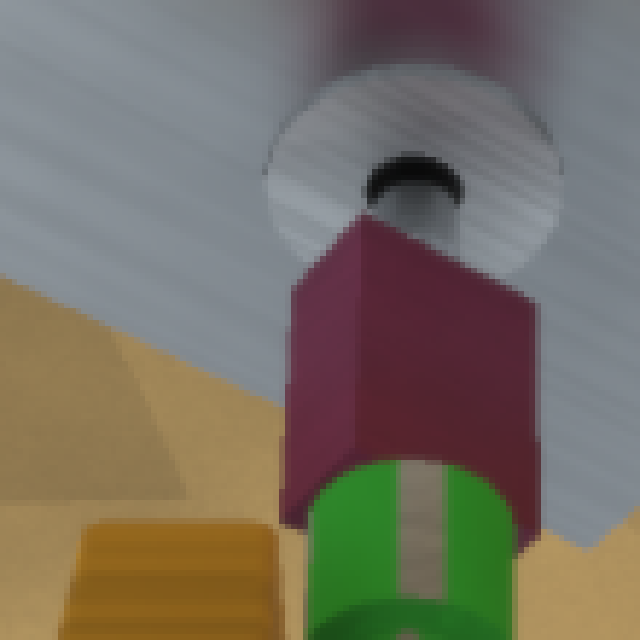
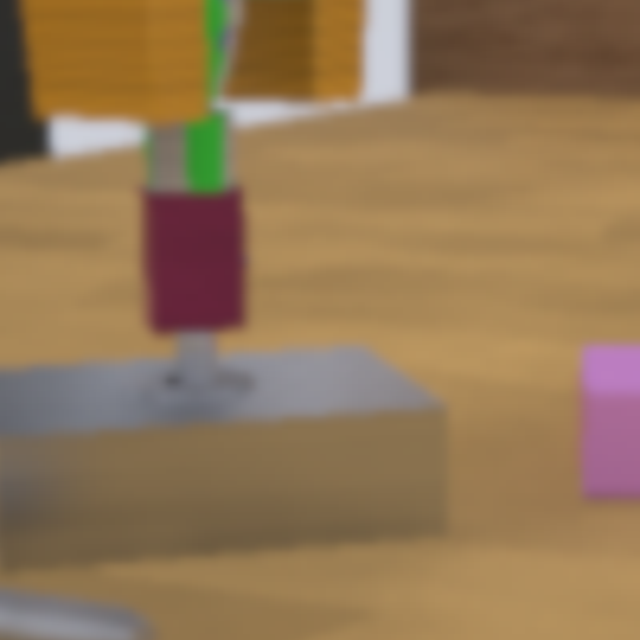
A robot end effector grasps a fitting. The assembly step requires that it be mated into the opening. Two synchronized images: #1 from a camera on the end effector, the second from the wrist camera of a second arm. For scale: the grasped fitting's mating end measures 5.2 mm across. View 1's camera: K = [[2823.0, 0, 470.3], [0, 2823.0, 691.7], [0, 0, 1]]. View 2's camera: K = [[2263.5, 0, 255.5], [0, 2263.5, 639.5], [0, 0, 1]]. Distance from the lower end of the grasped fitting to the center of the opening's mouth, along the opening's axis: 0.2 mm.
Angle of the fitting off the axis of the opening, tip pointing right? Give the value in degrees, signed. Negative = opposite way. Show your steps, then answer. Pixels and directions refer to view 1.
Tip at [415, 212]
30 mm back along its center line: [409, 599]
If it were straight, that would be at [409, 599]
The difference has a component of 0.0 px left
At about 18.67 px/mm, that's 0.0 / 18.67 = 0.0 mm
Its tail end leans asin(0.0 / 30) = 0° that way
Answer: 0
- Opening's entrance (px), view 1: [414, 192]
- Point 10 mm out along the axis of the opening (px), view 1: [412, 311]
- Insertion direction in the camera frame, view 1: [0.00, -0.79, 0.61]
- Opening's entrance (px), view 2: [188, 380]
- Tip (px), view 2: [197, 380]
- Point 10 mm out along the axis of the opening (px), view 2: [186, 304]
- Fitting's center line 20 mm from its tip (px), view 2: [192, 226]
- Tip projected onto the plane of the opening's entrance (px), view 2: [197, 381]
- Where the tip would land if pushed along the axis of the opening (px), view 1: [416, 211]
